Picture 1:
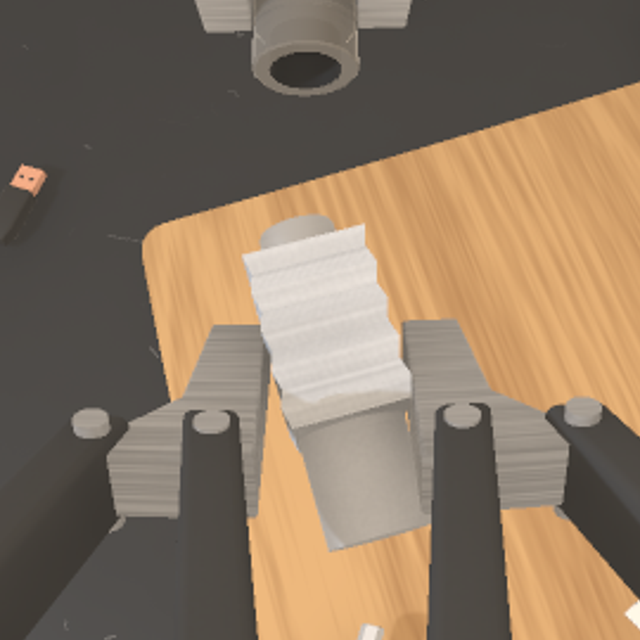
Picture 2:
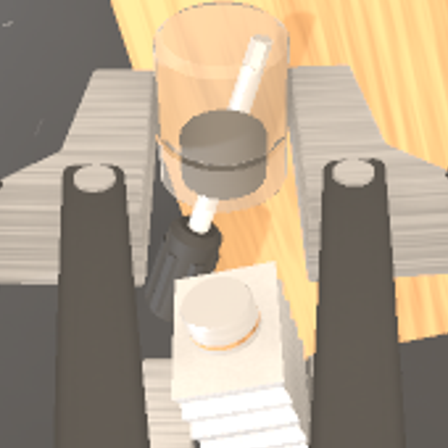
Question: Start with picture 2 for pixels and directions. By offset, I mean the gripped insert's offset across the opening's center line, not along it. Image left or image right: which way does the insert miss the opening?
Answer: Image left

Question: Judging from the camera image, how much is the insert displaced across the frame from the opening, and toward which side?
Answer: 1.8 mm toward the left

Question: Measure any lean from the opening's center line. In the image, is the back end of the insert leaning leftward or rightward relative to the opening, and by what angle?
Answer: Rightward, 14°
